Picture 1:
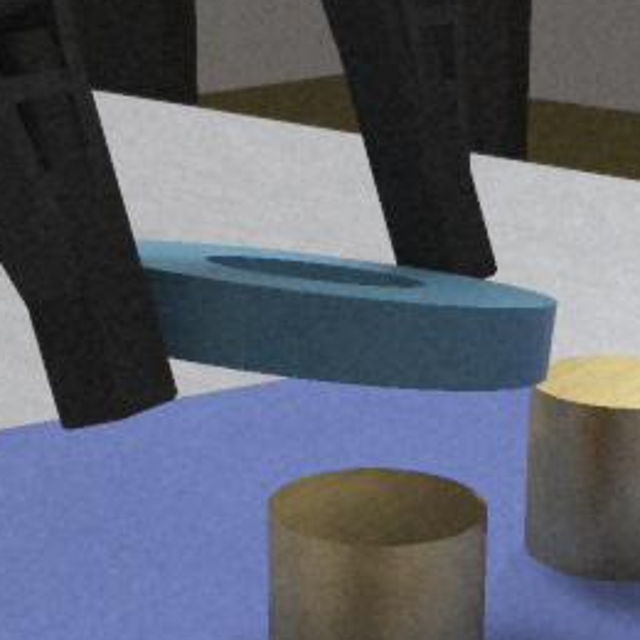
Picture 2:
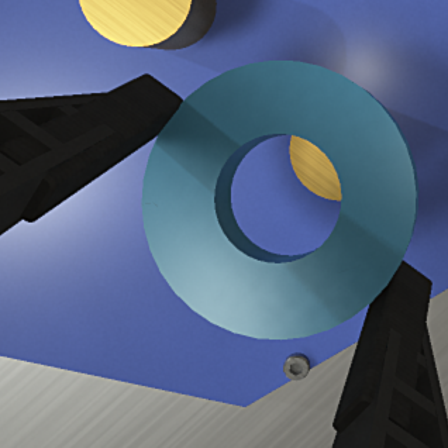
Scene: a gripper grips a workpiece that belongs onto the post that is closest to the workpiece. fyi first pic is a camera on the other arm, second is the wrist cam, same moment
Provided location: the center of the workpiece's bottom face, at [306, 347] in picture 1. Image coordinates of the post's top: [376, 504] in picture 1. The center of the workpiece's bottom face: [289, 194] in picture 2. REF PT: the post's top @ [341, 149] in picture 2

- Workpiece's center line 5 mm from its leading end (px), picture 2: [282, 196]
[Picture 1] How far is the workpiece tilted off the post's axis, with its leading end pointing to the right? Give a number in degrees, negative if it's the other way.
-7
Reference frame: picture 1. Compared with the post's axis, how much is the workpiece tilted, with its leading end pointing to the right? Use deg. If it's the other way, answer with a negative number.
-7
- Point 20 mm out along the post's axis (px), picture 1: [378, 313]
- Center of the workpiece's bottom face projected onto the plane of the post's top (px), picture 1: [306, 473]
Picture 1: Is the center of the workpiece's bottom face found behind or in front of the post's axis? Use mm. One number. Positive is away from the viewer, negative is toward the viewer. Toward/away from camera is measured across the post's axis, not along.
9.1
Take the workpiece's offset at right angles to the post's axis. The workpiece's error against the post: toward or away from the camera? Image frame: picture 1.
Away
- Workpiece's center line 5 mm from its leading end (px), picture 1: [312, 299]
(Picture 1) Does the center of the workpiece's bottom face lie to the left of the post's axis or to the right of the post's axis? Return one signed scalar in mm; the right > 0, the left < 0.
-7.3
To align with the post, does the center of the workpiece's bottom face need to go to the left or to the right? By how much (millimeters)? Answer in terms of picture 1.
7.3 mm right
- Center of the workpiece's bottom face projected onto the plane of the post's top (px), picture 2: [297, 181]
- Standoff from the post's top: 13.9 mm
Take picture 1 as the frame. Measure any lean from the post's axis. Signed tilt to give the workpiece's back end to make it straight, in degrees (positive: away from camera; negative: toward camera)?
-9°
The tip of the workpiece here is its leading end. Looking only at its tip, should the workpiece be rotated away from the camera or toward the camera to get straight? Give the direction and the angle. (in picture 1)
Away from the camera, 9°
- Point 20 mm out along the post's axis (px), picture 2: [338, 164]
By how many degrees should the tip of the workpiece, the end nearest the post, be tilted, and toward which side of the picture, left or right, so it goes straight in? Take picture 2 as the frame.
9° to the left
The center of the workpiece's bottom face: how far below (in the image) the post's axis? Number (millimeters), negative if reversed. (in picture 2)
6.7
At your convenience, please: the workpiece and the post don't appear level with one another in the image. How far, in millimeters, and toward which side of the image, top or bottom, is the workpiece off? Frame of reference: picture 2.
Toward the bottom, 6.7 mm
